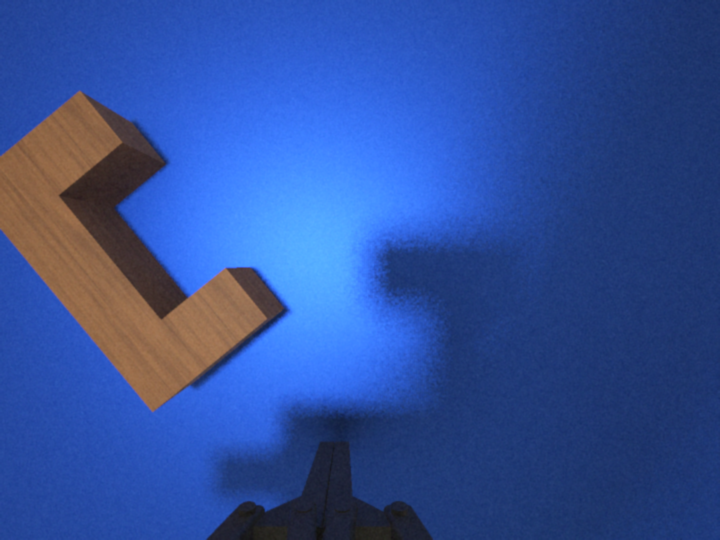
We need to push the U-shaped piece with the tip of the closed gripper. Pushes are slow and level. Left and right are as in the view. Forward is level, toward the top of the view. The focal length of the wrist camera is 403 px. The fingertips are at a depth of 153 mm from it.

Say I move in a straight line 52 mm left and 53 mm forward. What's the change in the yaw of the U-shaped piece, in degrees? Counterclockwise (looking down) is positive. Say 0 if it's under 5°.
0
